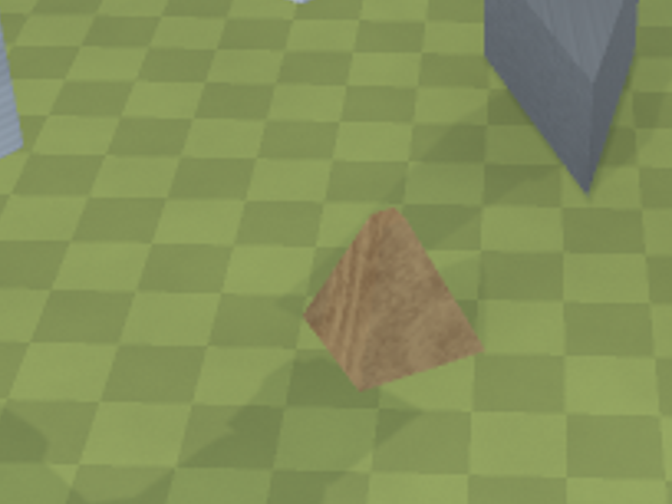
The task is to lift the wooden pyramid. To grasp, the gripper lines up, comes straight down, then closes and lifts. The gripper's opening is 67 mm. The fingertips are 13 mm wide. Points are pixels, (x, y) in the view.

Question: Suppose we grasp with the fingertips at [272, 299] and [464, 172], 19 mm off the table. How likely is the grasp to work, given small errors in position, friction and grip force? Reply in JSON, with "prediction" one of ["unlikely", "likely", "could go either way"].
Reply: {"prediction": "could go either way"}
